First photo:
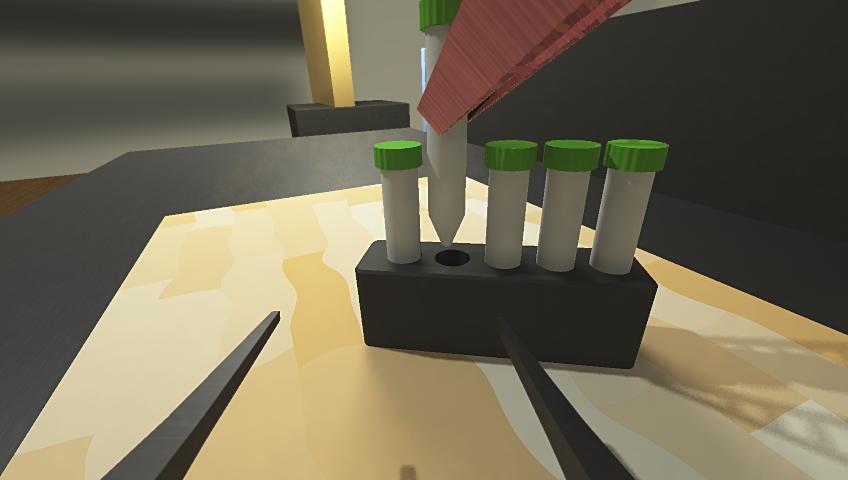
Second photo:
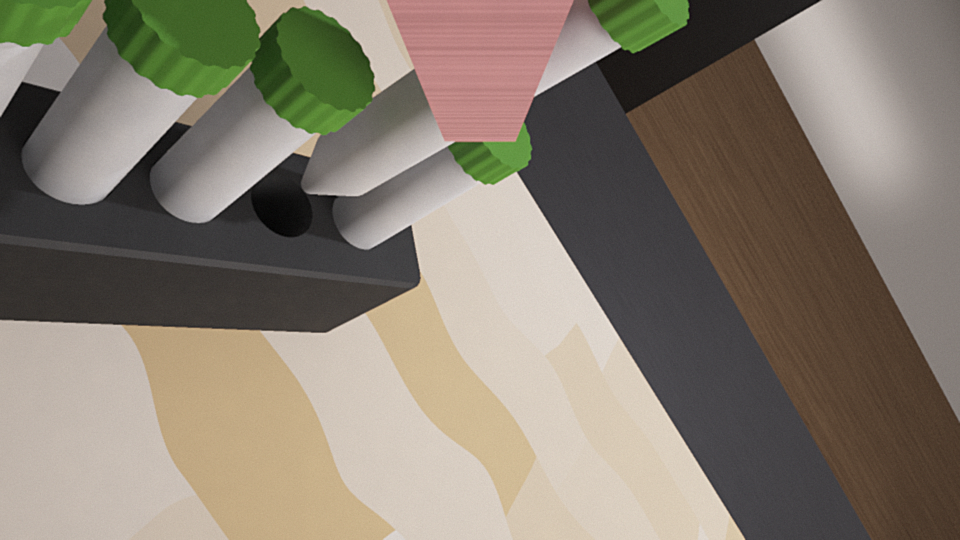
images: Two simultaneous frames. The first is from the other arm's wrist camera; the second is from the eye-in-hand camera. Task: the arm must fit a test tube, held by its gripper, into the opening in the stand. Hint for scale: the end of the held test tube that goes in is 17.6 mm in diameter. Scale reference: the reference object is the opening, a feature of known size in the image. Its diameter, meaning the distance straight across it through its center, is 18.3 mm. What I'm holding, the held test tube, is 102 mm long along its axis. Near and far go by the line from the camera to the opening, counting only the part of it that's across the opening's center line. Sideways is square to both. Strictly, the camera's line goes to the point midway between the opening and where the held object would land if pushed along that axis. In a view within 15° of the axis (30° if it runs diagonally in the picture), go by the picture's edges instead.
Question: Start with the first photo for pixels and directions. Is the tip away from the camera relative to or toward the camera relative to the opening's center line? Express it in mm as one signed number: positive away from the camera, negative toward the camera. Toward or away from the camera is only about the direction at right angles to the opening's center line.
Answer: -2.2
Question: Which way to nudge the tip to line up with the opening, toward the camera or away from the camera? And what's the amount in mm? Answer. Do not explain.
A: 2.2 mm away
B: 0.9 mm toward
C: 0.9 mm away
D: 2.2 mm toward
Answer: A
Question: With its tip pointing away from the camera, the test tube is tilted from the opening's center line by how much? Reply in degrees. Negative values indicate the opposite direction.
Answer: -4
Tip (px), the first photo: (446, 244)
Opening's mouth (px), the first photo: (452, 257)
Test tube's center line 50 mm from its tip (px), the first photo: (446, 140)
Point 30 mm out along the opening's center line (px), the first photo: (452, 201)
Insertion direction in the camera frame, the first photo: [0.03, 0.91, 0.42]
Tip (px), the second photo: (308, 185)
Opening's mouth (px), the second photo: (282, 205)
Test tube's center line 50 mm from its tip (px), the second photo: (442, 101)
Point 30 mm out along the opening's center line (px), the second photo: (351, 153)
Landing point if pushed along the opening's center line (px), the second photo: (290, 199)
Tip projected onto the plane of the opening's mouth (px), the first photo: (446, 259)
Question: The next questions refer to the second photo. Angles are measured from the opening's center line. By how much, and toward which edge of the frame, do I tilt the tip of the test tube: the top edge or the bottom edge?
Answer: 3° toward the bottom edge
